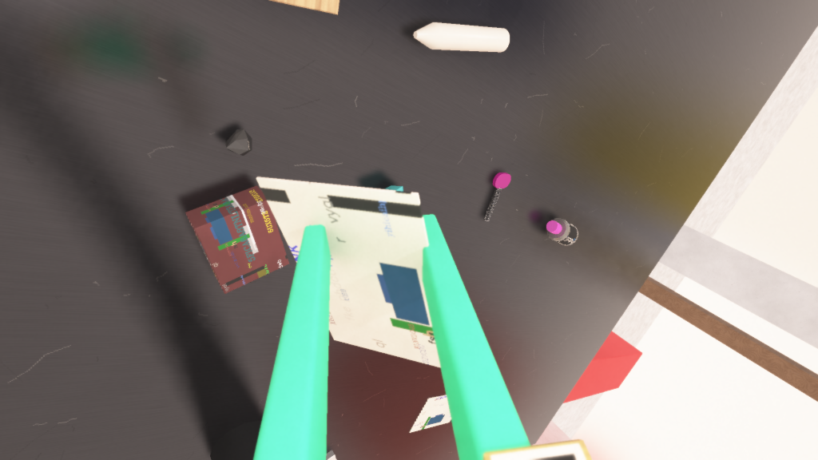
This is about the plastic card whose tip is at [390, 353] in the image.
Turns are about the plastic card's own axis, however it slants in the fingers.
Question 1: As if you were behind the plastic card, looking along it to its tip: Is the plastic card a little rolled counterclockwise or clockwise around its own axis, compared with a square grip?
clockwise

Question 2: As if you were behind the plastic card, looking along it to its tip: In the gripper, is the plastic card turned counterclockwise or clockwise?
clockwise
